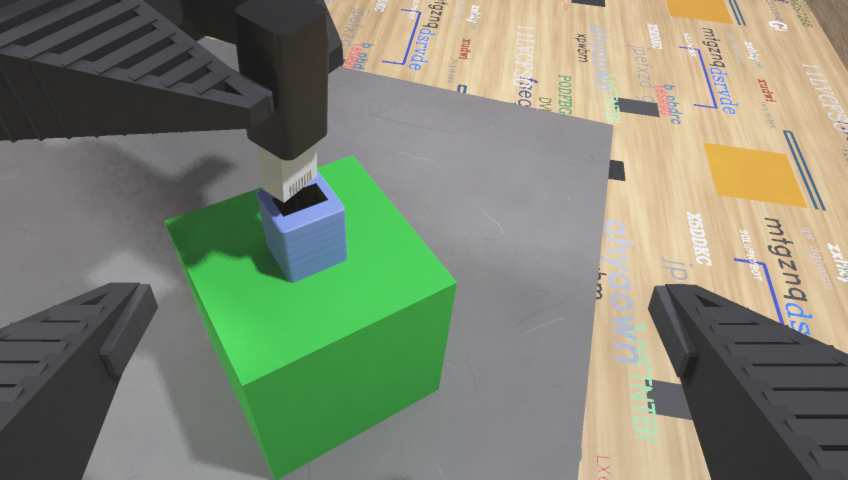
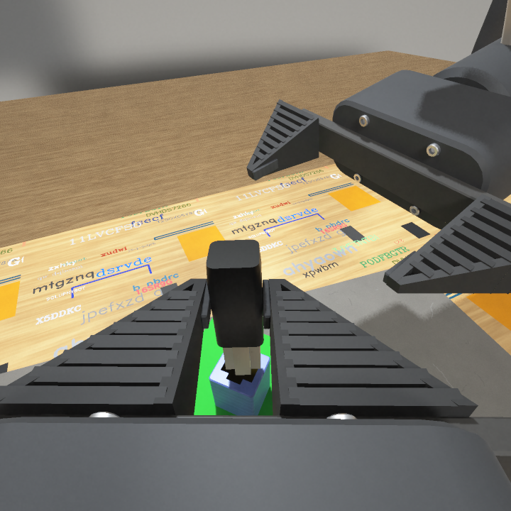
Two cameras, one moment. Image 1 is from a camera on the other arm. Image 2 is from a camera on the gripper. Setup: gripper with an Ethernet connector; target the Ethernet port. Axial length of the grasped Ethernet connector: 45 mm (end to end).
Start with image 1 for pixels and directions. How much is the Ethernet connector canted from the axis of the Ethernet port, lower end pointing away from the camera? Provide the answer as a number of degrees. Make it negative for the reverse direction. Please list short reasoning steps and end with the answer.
If it were straight, the Ethernet connector would be seen about 47° from end-on
It's seen about 45° from end-on
Its upper end leans 47 - 45 = 2° towards the camera, so its lower end points away from the camera
Answer: 2

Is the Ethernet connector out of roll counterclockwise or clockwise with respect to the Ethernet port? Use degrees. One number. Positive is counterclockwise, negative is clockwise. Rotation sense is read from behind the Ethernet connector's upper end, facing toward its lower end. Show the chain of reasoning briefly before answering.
Across its lower end, its midline runs from (276, 174) to (304, 192)
Matched to the Ethernet port, that would run from (282, 171) to (298, 195)
So it's rolled about 24° counterclockwise
Answer: 24

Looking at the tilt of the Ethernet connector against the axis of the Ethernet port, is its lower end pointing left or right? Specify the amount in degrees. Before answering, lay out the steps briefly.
Lower end at (290, 183)
30 mm back along its center line: (284, 78)
If it were straight, that would be at (274, 74)
The difference has a component of 9.9 px right
At about 5.07 px/mm, that's 9.9 / 5.07 = 2.0 mm
Its upper end leans asin(2.0 / 30) = 4° that way, so its lower end points left
Answer: 4° left

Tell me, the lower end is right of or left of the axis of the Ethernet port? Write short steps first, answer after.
Lower end at (290, 183), Ethernet port at (300, 199)
Gap along the axis ≈ 6.0 mm
Pushed straight in, it lands at (292, 201)
Its miss has a component of 7.6 px left
Scale that way ≈ 4.11 px/mm
Offset = 7.6 / 4.11 = 1.8 mm
Answer: left

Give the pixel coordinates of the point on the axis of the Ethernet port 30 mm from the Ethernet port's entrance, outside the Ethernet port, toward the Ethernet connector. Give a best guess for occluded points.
(286, 97)

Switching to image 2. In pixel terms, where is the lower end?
(243, 360)

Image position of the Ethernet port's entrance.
(240, 367)

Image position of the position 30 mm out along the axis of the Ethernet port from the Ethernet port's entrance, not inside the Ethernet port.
(234, 313)

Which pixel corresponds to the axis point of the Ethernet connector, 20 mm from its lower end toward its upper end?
(239, 320)

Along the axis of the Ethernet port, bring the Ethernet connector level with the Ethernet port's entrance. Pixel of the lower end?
(244, 370)
